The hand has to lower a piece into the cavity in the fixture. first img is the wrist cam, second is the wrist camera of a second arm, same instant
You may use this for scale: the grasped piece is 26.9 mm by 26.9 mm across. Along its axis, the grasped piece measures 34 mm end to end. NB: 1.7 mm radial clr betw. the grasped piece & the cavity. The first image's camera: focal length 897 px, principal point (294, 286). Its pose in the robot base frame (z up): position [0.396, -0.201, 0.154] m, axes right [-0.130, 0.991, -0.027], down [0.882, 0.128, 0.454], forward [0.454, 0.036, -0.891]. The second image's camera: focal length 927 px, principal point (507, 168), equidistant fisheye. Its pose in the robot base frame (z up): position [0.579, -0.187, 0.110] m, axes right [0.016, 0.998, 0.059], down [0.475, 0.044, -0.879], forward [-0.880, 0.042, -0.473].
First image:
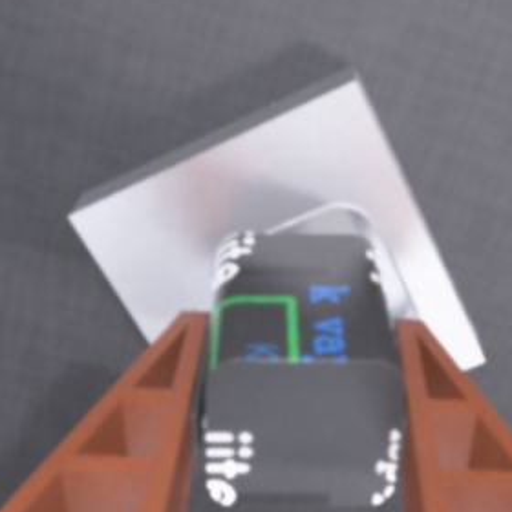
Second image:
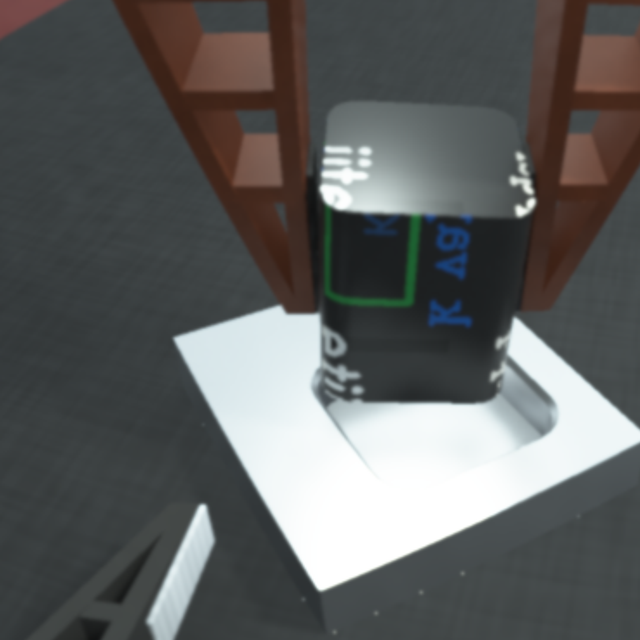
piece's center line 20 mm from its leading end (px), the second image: (418, 237)
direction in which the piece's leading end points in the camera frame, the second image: [-0.12, 0.83, 0.54]
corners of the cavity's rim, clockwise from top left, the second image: (303, 372), (463, 317), (569, 420), (395, 496)
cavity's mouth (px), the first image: (315, 302)
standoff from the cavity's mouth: 8.4 mm
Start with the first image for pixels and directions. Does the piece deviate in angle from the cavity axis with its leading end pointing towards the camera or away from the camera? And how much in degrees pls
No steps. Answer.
5 deg towards
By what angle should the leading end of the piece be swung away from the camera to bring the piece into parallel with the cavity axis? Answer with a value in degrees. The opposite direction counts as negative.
5
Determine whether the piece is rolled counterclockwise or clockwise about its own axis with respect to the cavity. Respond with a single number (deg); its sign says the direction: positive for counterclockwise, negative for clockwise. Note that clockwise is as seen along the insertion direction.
-28
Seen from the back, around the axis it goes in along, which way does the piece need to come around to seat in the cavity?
Counterclockwise
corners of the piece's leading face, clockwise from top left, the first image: (215, 232), (381, 234), (369, 365), (218, 365)
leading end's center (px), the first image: (296, 302)
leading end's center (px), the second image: (409, 339)
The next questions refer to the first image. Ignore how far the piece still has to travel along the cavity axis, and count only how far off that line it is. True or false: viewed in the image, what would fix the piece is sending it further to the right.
True
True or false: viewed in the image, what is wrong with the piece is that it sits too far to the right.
False
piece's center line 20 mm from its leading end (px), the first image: (300, 375)
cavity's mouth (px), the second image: (432, 397)
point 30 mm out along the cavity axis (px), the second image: (435, 235)
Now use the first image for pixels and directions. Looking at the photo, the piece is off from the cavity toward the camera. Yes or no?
Yes
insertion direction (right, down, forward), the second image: [-0.06, 0.88, 0.47]
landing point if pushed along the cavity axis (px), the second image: (409, 379)
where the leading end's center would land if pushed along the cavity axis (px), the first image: (297, 280)
